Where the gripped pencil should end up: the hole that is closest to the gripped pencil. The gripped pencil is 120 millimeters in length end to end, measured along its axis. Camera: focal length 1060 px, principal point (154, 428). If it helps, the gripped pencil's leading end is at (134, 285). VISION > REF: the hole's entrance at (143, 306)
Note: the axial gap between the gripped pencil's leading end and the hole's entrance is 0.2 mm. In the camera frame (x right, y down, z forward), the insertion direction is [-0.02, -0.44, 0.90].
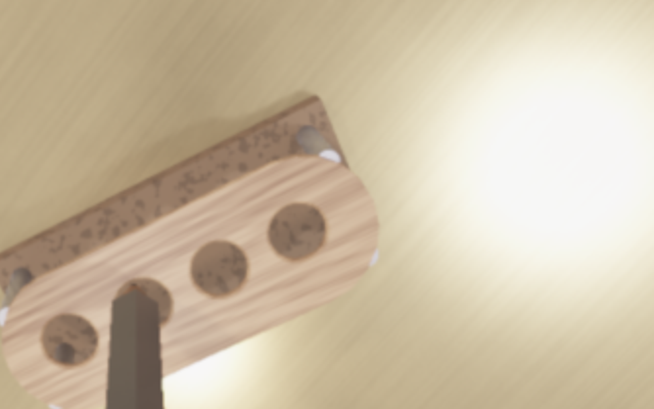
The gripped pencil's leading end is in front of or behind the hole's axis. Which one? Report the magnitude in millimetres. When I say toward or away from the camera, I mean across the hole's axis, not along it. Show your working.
Leading end at (134, 285), hole at (143, 306)
Gap along the axis ≈ 0.2 mm
Pushed straight in, it lands at (134, 285)
Its miss has a component of 20.8 px toward the viewer
Scale that way ≈ 4.35 px/mm
Offset = 20.8 / 4.35 = 4.8 mm
Final answer: In front, 4.8 mm

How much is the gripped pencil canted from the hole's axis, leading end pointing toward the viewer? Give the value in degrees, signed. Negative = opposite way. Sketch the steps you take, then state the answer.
Leading end at (134, 285)
50 mm back along its center line: (134, 375)
If it were straight, that would be at (134, 375)
The difference has a component of 0.0 px toward the viewer
At about 5.25 px/mm, that's 0.0 / 5.25 = 0.0 mm
Its rear end leans asin(0.0 / 50) = 0° that way
Final answer: 0
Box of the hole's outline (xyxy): [115, 279, 171, 332]
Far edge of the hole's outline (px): (144, 332)
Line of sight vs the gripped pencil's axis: 18°
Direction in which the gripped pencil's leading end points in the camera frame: [-0.02, -0.44, 0.90]
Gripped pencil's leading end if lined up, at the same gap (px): (143, 306)
